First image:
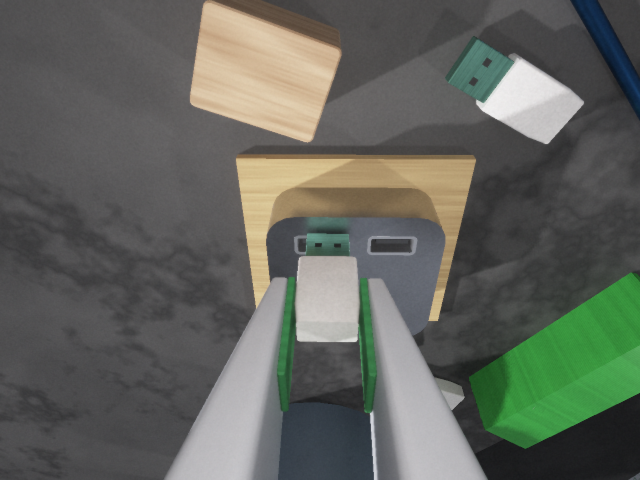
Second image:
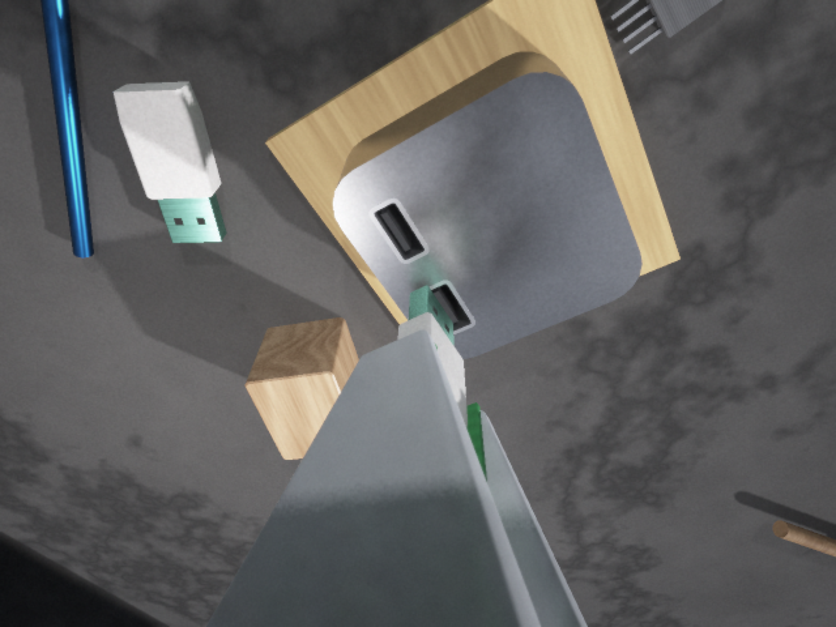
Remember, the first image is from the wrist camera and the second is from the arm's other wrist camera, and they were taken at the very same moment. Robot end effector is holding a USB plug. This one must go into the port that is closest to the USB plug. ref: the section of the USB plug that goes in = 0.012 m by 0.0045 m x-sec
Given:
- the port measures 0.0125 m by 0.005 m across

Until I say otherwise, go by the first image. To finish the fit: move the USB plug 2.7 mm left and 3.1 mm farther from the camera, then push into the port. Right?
Yes. It's already straight, so go ahead.
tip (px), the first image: (327, 239)
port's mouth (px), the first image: (318, 245)
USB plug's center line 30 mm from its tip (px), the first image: (327, 315)
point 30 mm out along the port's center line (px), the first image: (315, 320)
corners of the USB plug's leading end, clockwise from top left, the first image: (307, 233), (348, 233), (348, 245), (307, 245)
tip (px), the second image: (431, 308)
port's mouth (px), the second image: (449, 308)
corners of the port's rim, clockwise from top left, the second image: (426, 292), (446, 282), (472, 323), (452, 331)
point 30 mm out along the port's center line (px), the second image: (454, 406)
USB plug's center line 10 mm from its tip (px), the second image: (431, 336)
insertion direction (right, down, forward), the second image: [0.02, -0.59, 0.80]
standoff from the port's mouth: 1.3 mm
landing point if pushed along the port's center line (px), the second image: (431, 304)
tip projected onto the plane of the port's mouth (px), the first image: (327, 237)
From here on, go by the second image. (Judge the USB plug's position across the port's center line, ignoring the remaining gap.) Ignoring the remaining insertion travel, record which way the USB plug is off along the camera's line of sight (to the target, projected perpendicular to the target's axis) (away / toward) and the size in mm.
Toward, 1.0 mm
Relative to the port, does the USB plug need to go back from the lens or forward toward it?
Back from the lens, 1.0 mm.
